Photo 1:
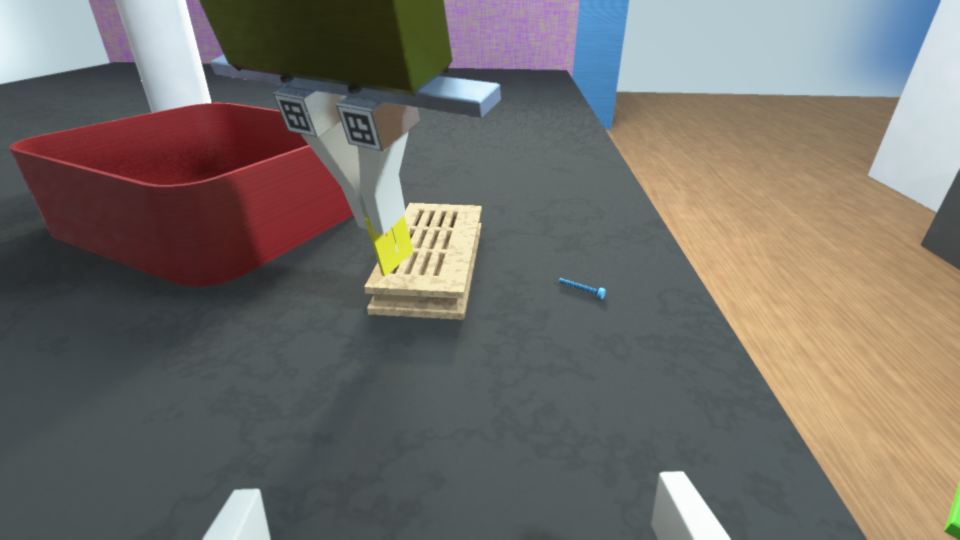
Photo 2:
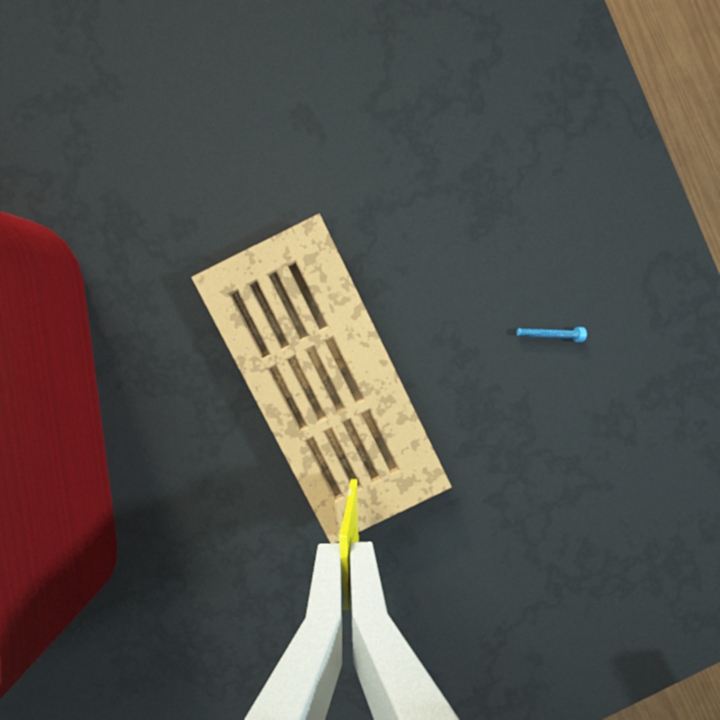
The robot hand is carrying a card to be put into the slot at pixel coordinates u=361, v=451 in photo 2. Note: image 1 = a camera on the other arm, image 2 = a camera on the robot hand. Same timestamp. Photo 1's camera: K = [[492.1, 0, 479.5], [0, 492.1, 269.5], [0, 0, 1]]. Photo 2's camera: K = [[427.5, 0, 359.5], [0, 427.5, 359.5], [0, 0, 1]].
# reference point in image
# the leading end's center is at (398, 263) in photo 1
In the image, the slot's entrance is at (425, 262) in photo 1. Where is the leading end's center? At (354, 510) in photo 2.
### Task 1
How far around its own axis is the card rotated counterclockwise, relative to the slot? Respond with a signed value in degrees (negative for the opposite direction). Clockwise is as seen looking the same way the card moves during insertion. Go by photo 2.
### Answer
-25
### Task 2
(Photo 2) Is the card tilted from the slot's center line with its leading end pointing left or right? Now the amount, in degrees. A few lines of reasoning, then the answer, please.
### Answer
Leading end at (354, 510)
30 mm back along its center line: (345, 569)
If it were straight, that would be at (356, 557)
The difference has a component of 12.0 px left
At about 3.53 px/mm, that's 12.0 / 3.53 = 3.4 mm
Its tail end leans asin(3.4 / 30) = 7° that way, so its leading end points right
Answer: right, 7°
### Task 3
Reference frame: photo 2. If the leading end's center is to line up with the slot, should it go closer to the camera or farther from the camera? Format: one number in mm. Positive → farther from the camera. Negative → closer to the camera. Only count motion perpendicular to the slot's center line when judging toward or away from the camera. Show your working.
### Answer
Photo 2: leading end at (354, 510), slot at (361, 451)
Photo 1: leading end at (398, 263), slot at (425, 262)
Let g be the gap along the axis, d the offset away from photo 2's camera, and s the offset to the right in photo 2
s ≈ -3.6 mm
In photo 2 it looks 20.0 mm out along the axis: 0.3 g + 0.95 d + 0.03 s = 20.0
In photo 1 it looks 0.3 mm out along the axis: 0.87 g - 0.4 d - 0.28 s = 0.3
Solving: g = 7.8 mm, d = 18.7 mm
Answer: -18.7
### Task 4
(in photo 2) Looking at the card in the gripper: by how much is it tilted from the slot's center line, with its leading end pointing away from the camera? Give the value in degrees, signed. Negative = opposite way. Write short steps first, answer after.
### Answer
If it were straight, the card would be seen about 25° from end-on
It's seen about 32° from end-on
Its tail end leans 32 - 25 = 7° farther from the camera, so its leading end points closer to the camera
Answer: -7
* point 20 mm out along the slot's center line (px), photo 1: (423, 229)
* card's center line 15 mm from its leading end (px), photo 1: (391, 238)
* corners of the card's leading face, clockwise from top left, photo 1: (382, 276), (410, 251), (413, 252), (385, 276)
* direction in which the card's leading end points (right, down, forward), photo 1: [0.15, 0.83, 0.54]
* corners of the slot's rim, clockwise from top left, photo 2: (342, 423), (350, 419), (380, 479), (372, 483)
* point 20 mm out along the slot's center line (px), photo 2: (363, 470)
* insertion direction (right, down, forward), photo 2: [-0.03, -0.10, 0.99]
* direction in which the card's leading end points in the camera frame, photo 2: [0.08, -0.22, 0.97]
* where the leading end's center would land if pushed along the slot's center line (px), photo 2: (354, 500)
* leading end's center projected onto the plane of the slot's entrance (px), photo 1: (399, 276)
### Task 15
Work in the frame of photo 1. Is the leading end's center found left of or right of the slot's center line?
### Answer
left
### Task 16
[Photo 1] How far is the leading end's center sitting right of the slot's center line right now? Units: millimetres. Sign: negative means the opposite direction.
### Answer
-13.9
